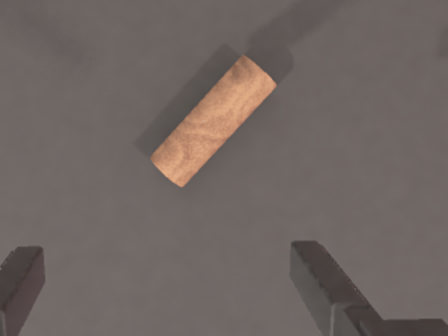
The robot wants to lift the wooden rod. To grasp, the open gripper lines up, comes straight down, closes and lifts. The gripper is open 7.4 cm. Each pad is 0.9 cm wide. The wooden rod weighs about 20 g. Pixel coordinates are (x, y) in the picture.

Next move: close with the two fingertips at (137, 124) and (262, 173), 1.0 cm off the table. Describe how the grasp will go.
It's held firmly, and lifts cleanly.
